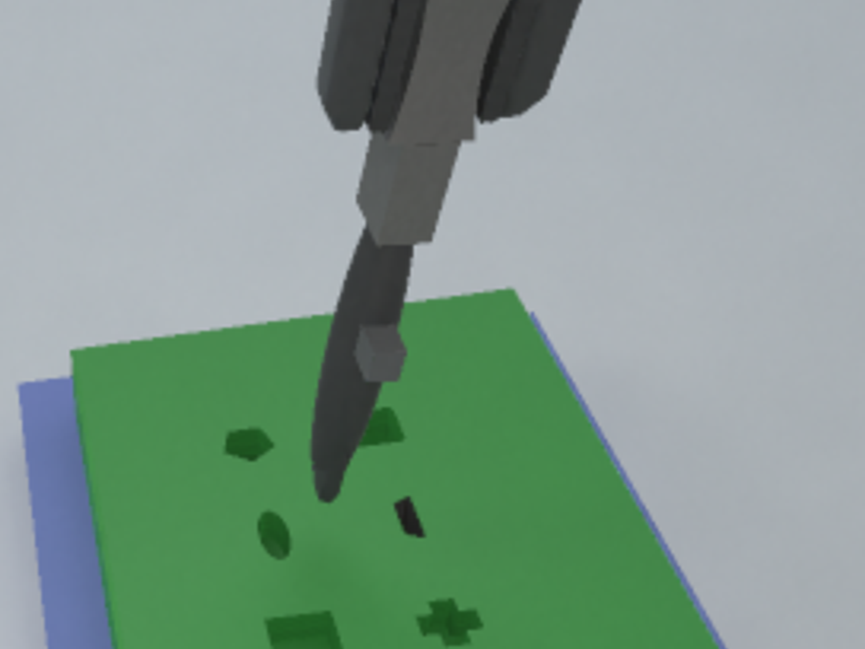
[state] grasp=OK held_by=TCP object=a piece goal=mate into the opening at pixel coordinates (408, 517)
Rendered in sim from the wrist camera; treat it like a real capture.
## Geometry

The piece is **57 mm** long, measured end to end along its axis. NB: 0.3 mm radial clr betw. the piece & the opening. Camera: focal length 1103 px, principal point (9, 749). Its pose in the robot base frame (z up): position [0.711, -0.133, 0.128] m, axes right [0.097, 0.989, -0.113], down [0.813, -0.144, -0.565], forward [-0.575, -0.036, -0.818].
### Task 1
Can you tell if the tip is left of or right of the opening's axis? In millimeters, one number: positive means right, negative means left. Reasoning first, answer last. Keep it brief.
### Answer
Tip at (321, 490), opening at (408, 517)
Gap along the axis ≈ 7.0 mm
Pushed straight in, it lands at (314, 531)
Its miss has a component of 89.1 px left
Scale that way ≈ 8.03 px/mm
Offset = 89.1 / 8.03 = 11.1 mm
=> -11.1
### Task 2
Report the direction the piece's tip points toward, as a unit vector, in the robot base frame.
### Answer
[0.03, -0.10, -0.99]
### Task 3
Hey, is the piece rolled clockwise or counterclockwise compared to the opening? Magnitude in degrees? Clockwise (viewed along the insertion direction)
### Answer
clockwise, 1°
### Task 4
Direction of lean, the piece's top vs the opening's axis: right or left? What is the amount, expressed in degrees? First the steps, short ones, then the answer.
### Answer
Tip at (321, 490)
50 mm back along its center line: (439, 44)
If it were straight, that would be at (389, 57)
The difference has a component of 46.5 px right
At about 11.89 px/mm, that's 46.5 / 11.89 = 3.9 mm
Its top leans asin(3.9 / 50) = 4° that way, so its tip points left
=> right, 4°
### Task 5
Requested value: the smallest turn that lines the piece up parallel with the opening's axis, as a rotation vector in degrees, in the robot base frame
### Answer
[6, 2, 0]
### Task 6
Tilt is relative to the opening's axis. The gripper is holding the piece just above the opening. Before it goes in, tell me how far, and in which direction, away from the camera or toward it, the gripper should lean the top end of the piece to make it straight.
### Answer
4 degrees, toward the camera
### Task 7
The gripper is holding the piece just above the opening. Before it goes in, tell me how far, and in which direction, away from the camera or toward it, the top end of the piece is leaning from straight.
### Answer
4 degrees, away from the camera
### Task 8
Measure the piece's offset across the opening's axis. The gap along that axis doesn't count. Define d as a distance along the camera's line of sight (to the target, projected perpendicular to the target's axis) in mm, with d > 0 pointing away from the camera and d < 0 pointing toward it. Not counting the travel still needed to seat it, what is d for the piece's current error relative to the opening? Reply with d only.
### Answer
-4.8
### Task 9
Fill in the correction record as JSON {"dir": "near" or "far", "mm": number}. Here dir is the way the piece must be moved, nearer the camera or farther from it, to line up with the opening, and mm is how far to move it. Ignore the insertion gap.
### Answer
{"dir": "far", "mm": 4.8}
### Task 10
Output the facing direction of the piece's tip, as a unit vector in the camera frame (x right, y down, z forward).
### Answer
[0.02, 0.60, 0.80]
